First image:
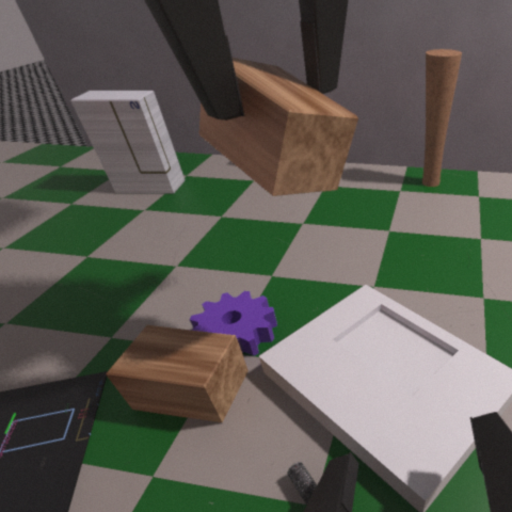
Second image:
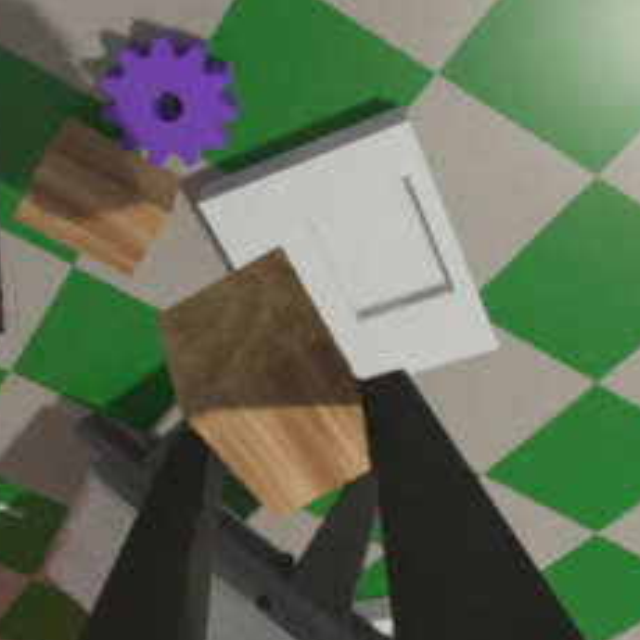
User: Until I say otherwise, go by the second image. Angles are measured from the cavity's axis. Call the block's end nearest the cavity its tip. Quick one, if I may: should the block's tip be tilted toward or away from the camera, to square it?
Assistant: Away
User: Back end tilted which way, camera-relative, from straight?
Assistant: Away from the camera.
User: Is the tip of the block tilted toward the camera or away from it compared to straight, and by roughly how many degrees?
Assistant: Toward the camera, 6.8°
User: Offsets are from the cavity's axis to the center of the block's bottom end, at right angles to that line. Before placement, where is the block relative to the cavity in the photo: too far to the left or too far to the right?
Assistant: It's too far to the left.
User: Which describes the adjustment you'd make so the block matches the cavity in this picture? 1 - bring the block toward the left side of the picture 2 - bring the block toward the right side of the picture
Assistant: 2
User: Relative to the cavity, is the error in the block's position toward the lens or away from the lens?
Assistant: Toward the lens
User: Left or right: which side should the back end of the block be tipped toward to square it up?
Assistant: Left
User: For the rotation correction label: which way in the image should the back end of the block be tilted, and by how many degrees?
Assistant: Left, 18.9°
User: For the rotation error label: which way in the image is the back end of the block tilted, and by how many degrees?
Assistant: Right, 18.9°
